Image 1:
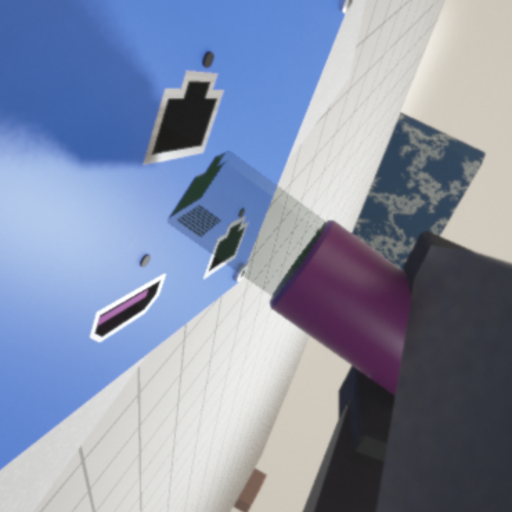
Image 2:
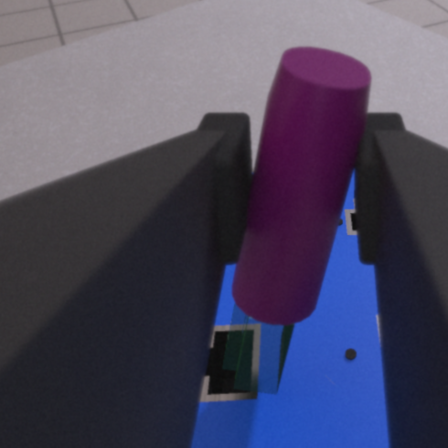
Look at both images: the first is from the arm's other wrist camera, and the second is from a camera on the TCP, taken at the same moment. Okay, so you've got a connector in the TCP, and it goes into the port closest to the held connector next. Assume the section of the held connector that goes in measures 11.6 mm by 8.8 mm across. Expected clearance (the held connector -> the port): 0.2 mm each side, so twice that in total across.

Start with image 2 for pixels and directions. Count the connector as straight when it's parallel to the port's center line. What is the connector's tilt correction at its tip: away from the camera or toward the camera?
The tip needs 6° away from the camera.

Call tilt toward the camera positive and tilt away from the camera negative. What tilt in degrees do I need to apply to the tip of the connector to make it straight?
-6°

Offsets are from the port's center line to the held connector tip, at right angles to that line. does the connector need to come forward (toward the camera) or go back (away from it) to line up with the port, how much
back, 5.5 mm

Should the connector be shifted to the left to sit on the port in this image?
Yes

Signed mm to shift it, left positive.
4.3 mm

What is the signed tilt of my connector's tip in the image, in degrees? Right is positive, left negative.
-14°

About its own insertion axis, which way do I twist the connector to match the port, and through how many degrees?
Counterclockwise, through 3 degrees.

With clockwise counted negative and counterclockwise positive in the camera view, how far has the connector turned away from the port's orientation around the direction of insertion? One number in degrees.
-3°
